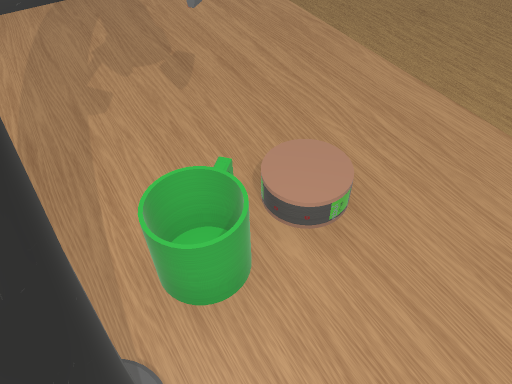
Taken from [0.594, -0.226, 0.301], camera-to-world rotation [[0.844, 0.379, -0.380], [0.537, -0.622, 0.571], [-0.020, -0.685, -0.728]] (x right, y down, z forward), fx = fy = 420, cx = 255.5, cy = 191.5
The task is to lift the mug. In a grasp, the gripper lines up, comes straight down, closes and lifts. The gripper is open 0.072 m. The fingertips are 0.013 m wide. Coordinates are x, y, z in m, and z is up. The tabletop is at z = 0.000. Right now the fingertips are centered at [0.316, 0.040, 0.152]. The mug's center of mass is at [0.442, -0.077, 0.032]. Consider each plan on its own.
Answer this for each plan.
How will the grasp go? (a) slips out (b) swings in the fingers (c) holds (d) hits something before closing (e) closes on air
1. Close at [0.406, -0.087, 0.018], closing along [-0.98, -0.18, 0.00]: c
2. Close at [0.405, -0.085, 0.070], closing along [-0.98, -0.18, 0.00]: c
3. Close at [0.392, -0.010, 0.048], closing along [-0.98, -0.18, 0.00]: e
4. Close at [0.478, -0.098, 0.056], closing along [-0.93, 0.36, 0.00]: c
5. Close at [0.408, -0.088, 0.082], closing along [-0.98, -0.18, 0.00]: e
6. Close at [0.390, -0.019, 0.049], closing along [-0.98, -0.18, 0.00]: d
